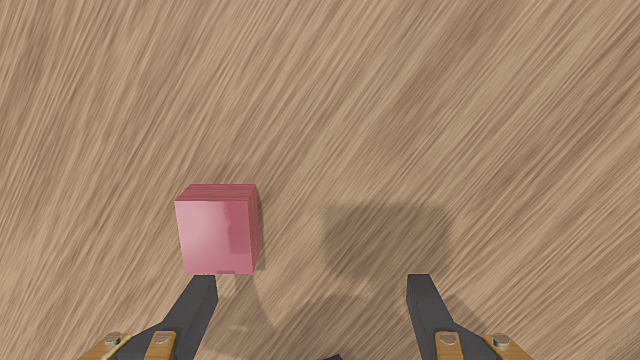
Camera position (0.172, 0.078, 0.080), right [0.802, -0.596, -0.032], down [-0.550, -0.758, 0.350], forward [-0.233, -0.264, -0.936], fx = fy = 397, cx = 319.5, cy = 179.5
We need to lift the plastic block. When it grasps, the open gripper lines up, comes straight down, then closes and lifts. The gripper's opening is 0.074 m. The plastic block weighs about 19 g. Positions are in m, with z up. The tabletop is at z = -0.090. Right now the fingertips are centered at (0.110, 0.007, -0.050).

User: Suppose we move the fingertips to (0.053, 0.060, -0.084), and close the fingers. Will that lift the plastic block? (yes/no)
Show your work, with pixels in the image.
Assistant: Open fingertips: (73, 226) and (228, 225)
Their height above the table: 0.006 m
Way in: a finger hits the plastic block at (237, 226).
Answer: no

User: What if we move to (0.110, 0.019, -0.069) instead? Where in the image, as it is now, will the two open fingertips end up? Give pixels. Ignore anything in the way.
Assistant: (209, 241) and (382, 240)
